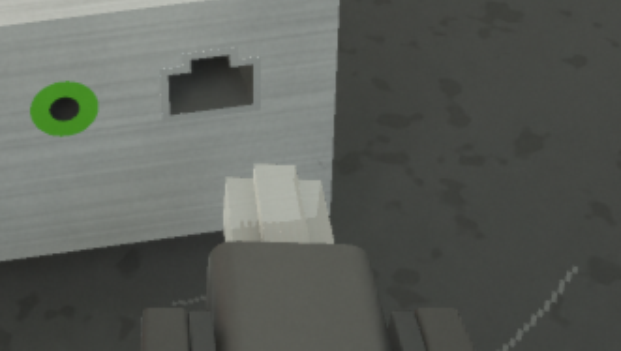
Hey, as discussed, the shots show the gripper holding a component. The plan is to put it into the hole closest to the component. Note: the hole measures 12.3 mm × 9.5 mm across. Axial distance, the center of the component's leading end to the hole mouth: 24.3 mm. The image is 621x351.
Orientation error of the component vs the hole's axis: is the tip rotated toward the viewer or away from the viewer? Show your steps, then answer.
If it were straight, the component would be seen about 45° from end-on
It's seen about 41° from end-on
Its tail end leans 45 - 41 = 4° toward the viewer, so its tip points away from the viewer
Answer: Away

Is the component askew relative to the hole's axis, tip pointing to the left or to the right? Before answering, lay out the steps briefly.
Tip at x=271, y=198
20 mm back along its center line: x=290, y=323
If it were straight, that would be at x=318, y=326
The difference has a component of 25.6 px to the left
At about 9.22 px/mm, that's 25.6 / 9.22 = 2.8 mm
Its tail end leans asin(2.8 / 20) = 8° that way, so its tip points to the right
Answer: Right

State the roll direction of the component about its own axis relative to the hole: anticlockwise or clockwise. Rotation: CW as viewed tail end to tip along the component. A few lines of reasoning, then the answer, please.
Across its tip, its midline runs from x=224, y=196 to x=318, y=199
Matched to the hole, that would run from x=224, y=199 to x=318, y=197
So it's rolled about 4° clockwise
Answer: Clockwise

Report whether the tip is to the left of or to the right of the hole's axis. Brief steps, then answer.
Tip at x=271, y=198, hole at x=211, y=89
Gap along the axis ≈ 24.3 mm
Pushed straight in, it lands at x=227, y=80
Its miss has a component of 18.5 px to the right
Scale that way ≈ 6.97 px/mm
Offset = 18.5 / 6.97 = 2.7 mm
Answer: Right

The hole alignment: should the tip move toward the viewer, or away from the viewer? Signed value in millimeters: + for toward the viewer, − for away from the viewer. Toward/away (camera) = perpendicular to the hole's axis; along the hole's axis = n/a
-0.7

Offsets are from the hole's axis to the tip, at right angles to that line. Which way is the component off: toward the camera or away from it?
Toward the camera, 0.7 mm.
